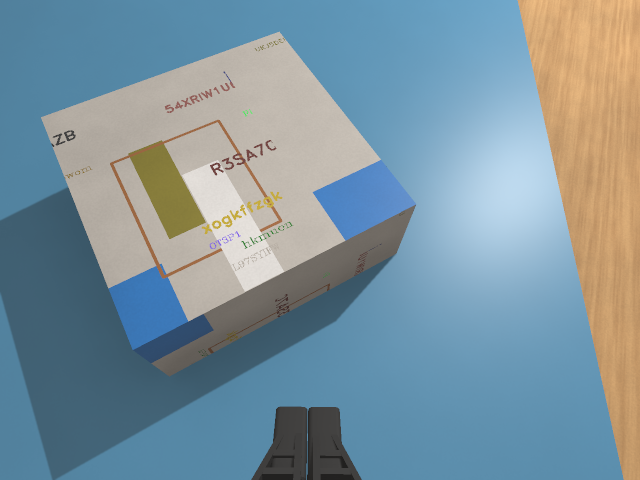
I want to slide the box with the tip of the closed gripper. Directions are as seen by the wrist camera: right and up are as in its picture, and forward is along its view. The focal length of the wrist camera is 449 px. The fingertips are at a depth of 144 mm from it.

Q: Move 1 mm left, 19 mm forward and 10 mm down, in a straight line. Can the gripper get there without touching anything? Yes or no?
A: Yes

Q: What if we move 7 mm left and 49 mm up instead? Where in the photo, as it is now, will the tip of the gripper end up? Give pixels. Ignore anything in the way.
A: [285, 266]
